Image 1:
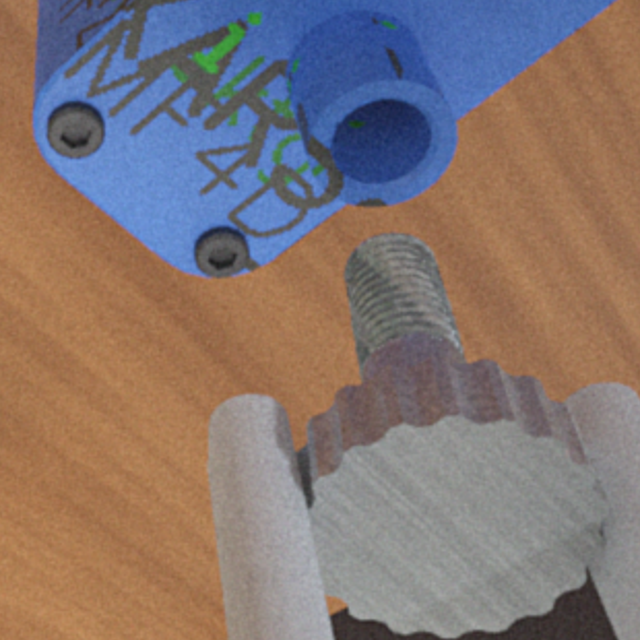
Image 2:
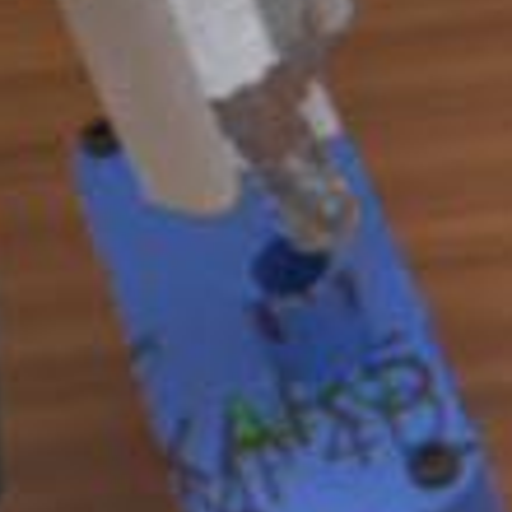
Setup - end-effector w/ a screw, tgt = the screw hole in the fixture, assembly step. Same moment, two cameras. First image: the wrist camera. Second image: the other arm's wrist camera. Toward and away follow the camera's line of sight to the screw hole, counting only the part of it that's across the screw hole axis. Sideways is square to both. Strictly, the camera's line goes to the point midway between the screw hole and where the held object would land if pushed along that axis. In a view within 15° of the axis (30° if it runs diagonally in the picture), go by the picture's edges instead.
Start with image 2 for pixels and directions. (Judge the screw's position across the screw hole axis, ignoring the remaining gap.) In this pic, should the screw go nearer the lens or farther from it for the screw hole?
Farther

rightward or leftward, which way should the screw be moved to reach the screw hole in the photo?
leftward

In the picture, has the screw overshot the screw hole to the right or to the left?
It has overshot to the right.

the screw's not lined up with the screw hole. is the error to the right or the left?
to the right

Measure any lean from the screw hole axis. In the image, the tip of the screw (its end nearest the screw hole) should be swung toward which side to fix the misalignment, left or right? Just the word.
left
